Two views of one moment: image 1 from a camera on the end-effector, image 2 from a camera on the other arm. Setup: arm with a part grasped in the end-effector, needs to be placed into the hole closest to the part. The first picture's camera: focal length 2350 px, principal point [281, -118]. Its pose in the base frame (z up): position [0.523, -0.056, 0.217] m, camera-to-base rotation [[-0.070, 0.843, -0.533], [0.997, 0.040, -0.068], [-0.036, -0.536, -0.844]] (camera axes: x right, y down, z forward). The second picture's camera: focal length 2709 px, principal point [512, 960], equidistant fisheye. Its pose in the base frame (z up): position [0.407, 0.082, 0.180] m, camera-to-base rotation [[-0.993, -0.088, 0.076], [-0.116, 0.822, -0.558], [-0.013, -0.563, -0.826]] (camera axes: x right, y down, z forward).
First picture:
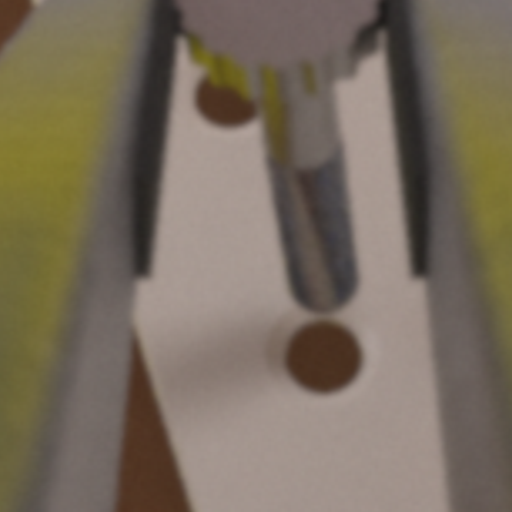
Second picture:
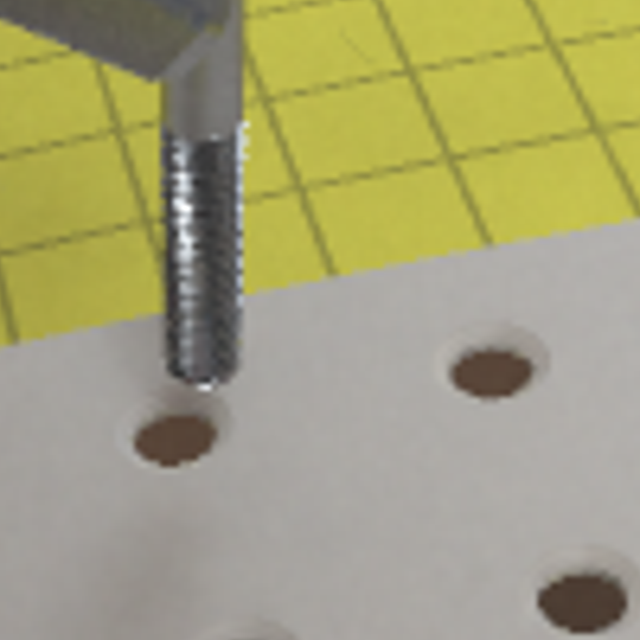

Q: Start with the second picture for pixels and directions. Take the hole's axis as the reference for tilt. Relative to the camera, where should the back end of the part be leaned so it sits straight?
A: Toward the camera
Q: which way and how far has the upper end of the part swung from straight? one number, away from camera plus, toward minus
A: +2°
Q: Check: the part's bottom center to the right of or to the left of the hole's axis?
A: Right
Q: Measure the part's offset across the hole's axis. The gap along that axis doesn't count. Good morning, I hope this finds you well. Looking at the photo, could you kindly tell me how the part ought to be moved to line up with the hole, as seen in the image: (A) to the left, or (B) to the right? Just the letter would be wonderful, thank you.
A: A
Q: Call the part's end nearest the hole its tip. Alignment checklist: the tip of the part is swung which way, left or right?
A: left
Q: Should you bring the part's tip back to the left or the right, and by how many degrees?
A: The right, 6°
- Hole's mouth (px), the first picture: [323, 351]
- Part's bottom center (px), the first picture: [323, 283]
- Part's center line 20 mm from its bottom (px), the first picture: [304, 155]
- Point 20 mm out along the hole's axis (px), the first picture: [318, 253]
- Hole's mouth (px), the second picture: [173, 427]
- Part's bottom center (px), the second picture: [202, 364]
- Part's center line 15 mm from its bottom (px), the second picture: [202, 207]
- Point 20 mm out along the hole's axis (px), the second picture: [144, 232]
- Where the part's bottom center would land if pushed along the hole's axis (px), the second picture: [211, 429]
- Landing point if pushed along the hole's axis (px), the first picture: [325, 316]
